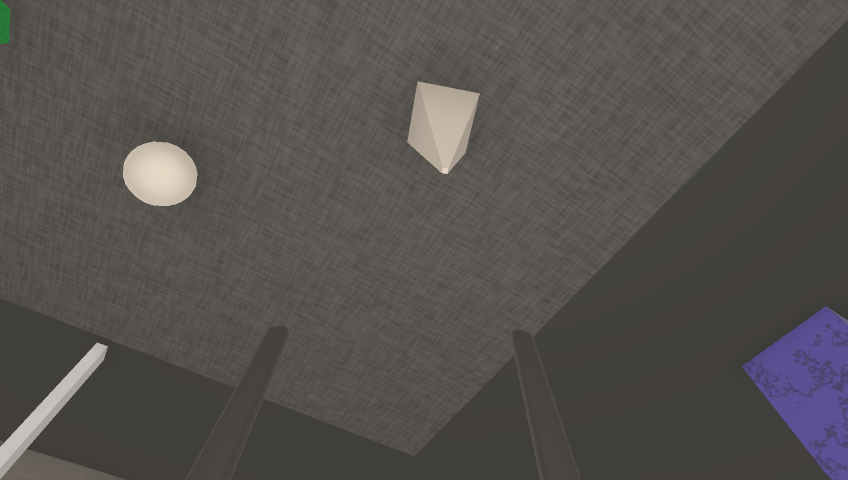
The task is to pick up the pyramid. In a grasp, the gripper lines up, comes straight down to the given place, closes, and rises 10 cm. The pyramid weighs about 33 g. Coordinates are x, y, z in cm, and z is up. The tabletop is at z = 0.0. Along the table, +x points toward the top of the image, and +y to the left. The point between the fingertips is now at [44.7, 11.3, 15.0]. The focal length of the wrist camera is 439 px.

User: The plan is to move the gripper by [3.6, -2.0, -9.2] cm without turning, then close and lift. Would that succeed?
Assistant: No.
